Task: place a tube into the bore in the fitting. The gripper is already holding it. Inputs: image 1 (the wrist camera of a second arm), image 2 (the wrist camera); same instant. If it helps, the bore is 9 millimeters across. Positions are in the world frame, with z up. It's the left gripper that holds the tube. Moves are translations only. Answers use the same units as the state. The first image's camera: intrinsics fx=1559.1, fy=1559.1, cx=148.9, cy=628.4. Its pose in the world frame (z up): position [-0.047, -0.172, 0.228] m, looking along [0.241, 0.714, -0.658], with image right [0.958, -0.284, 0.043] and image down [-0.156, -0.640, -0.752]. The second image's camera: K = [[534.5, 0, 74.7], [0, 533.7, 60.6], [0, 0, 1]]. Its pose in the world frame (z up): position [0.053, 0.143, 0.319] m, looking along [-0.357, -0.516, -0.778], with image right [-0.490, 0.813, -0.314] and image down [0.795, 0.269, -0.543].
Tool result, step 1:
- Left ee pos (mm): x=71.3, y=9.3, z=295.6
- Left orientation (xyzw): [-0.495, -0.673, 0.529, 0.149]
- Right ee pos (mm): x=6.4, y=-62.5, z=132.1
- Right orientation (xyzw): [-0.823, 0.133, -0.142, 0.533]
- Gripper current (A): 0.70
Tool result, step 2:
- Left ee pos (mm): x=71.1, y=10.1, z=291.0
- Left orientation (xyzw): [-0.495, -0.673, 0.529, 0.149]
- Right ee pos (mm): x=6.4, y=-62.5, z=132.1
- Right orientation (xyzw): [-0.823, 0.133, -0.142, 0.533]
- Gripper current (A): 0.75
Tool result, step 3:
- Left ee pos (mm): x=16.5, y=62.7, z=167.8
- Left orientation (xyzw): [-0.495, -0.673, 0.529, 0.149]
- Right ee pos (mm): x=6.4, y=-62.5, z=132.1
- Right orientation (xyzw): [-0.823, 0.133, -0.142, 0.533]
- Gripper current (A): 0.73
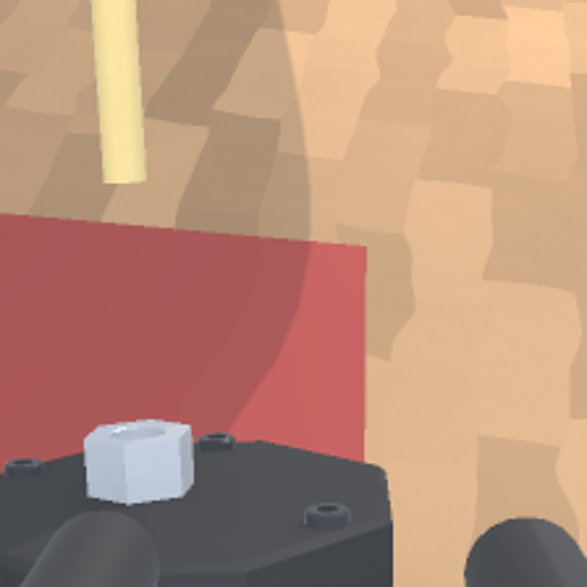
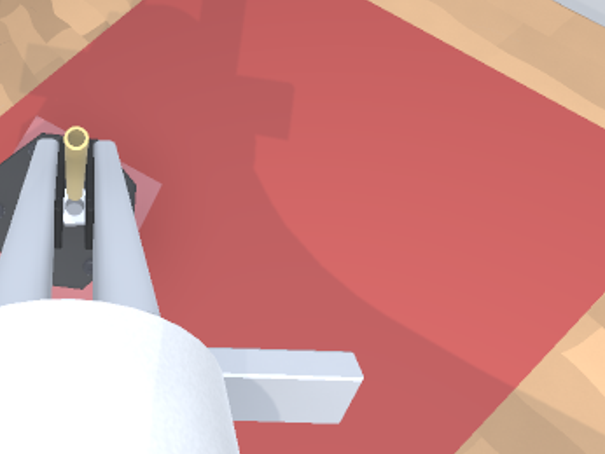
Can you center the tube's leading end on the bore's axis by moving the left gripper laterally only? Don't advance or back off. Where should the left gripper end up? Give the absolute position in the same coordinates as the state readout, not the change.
x=15.7, y=62.4, z=167.9
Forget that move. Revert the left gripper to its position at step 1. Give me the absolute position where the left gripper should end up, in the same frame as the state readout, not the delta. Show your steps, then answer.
Now at x=16.5, y=62.7, z=167.8
Move by x=54.8, y=-53.4, z=127.8
x: 16.5 + 54.8 = 71.3
y: 62.7 - 53.4 = 9.3
z: 167.8 + 127.8 = 295.6
Answer: x=71.3, y=9.3, z=295.6
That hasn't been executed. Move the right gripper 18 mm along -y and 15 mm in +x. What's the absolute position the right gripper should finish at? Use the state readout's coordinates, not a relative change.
x=21.4, y=-80.5, z=132.1
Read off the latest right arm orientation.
[-0.823, 0.133, -0.142, 0.533]
